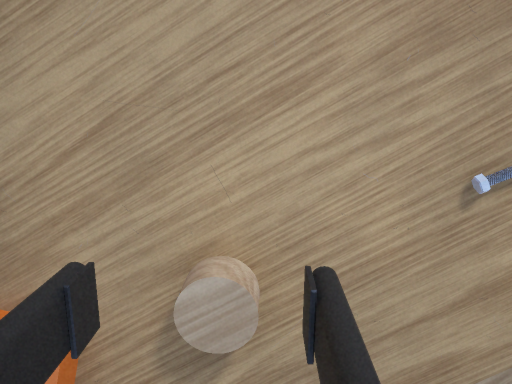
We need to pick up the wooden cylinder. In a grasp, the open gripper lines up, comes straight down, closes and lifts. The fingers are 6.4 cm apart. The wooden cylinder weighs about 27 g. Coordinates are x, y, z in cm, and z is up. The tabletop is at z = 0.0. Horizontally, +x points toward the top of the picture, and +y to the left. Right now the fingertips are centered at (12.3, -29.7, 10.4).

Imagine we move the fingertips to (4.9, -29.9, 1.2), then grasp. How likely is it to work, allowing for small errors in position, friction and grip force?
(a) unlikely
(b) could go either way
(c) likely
b

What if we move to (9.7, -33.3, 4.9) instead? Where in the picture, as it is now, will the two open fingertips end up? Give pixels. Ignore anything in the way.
(229, 288) and (368, 291)

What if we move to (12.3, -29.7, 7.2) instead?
(131, 255) and (295, 257)

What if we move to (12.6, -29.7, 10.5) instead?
(95, 288) and (303, 292)

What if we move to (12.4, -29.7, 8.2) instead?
(122, 265) and (297, 268)

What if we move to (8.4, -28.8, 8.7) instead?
(102, 367) and (271, 371)

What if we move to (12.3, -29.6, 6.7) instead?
(133, 250) and (292, 253)
